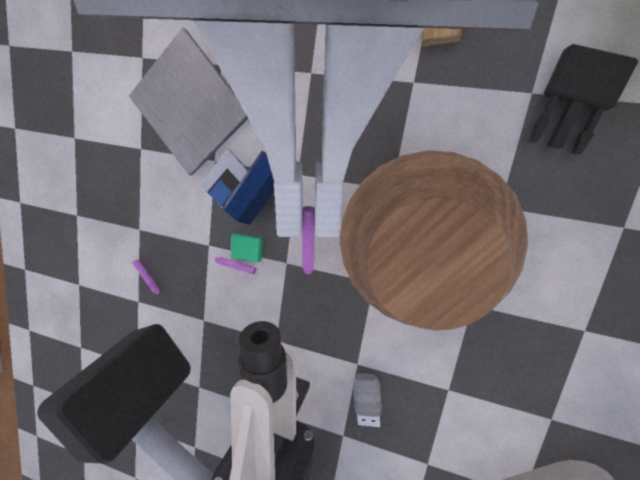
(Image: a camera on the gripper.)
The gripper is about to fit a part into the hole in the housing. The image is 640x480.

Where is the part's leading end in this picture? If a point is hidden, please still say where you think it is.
(308, 272)

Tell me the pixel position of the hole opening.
(259, 336)

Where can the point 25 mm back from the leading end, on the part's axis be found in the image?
(308, 217)

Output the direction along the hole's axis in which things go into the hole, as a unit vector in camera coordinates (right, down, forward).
[-0.03, 0.82, 0.57]

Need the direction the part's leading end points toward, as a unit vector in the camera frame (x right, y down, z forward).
[-0.02, 0.85, 0.53]

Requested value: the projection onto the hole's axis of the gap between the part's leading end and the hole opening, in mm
5.3 mm

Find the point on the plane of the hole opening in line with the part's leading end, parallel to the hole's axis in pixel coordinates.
(308, 281)

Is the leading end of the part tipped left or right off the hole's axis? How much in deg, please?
left, 0.2 deg

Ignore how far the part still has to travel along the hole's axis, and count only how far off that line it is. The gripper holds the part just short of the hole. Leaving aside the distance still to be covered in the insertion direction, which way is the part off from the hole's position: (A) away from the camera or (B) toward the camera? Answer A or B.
A

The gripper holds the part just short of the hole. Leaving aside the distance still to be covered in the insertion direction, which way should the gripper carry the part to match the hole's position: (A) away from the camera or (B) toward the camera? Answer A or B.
B

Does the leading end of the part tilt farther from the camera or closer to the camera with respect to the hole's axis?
closer

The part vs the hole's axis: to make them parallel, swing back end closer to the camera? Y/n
yes
